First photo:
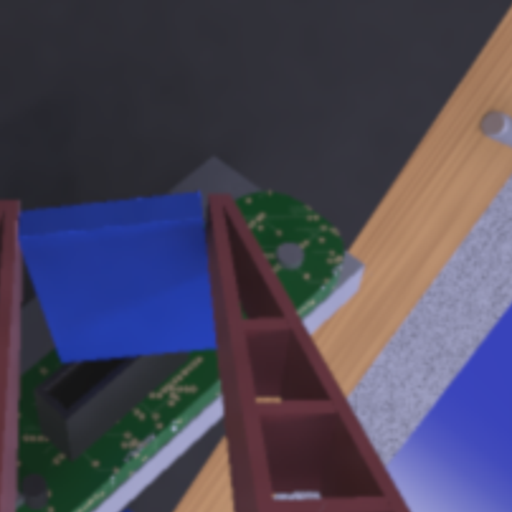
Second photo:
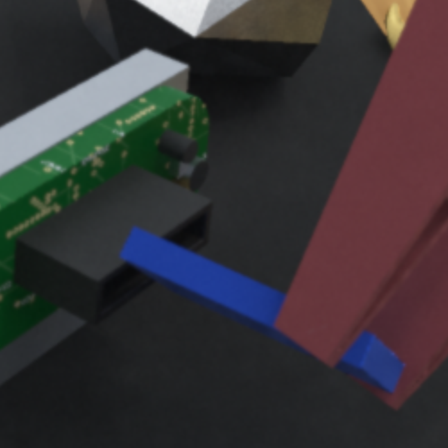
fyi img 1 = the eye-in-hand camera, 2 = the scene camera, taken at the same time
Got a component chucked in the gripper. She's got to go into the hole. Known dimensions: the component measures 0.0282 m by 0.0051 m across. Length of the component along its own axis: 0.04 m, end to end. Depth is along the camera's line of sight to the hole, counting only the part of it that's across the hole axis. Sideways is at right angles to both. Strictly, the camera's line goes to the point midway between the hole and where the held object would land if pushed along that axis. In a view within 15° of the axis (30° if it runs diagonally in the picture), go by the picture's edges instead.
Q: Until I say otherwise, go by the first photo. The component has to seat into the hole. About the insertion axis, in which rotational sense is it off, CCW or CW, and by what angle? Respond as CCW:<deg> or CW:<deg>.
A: CW:42
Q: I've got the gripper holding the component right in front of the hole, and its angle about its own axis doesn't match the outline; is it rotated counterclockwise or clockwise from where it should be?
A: It's rotated 42° clockwise from where it should be.
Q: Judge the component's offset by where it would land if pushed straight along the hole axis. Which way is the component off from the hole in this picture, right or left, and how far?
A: Right, 4 mm
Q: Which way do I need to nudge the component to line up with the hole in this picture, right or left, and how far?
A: Left, 4 mm
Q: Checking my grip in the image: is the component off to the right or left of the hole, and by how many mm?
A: Right, 4 mm
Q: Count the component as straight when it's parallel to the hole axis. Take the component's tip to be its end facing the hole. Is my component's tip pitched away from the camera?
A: Yes.
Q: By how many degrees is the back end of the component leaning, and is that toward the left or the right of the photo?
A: 6°, toward the left.
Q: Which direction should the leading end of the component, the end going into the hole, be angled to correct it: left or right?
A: left
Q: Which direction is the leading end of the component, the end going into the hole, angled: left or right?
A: right
